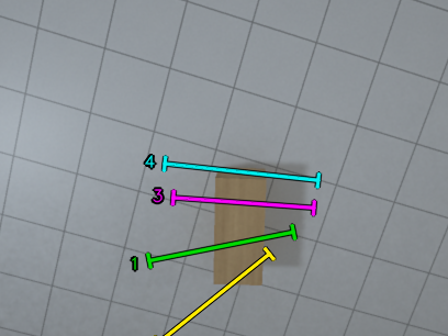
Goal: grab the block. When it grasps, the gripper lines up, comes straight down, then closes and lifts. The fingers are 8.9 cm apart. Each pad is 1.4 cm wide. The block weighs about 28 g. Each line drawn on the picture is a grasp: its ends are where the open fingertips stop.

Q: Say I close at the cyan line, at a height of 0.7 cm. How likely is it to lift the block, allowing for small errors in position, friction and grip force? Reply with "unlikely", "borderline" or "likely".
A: likely
